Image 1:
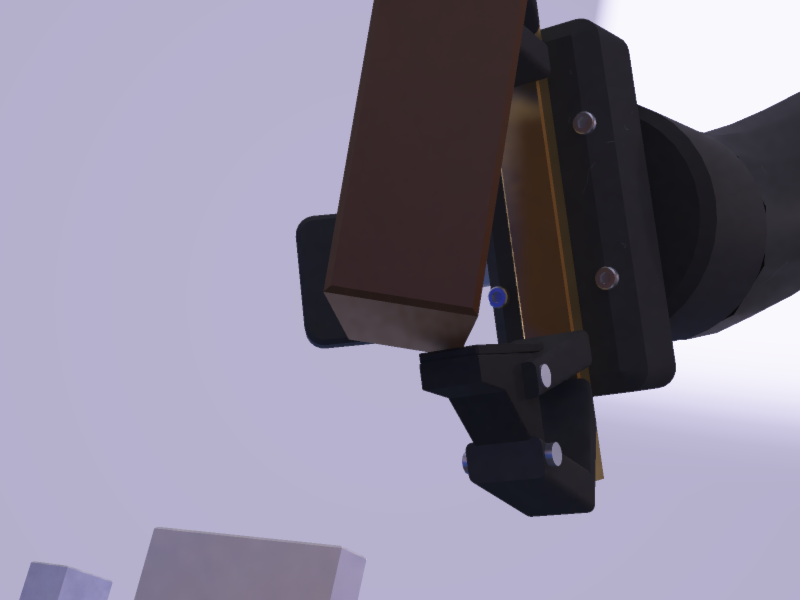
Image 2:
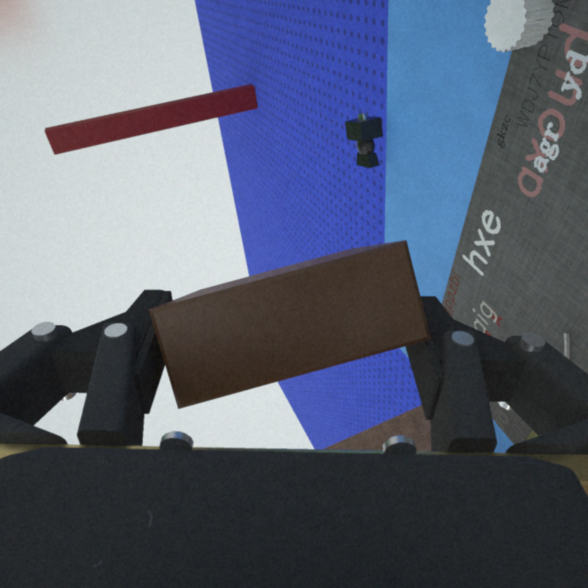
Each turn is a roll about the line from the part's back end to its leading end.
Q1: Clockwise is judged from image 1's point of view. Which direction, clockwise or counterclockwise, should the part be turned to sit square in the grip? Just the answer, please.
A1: counterclockwise
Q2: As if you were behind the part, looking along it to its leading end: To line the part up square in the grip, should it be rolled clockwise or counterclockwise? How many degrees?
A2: 16 degrees clockwise
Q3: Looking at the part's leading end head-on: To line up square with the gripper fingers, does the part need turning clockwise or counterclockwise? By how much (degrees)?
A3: 16 degrees counterclockwise
